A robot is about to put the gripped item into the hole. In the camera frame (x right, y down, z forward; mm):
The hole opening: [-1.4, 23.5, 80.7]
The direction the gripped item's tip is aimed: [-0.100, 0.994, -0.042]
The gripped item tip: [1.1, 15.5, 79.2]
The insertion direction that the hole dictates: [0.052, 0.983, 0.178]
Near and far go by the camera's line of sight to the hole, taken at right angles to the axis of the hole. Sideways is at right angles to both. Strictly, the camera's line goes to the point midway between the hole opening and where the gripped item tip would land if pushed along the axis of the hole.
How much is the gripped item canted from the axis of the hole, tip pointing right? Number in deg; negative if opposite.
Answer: -9.0

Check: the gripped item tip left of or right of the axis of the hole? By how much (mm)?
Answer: 2.9 mm right

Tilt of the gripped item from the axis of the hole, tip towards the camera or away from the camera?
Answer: towards

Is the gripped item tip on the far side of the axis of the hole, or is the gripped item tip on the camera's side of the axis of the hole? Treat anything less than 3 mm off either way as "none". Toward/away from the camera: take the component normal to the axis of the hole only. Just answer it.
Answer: none
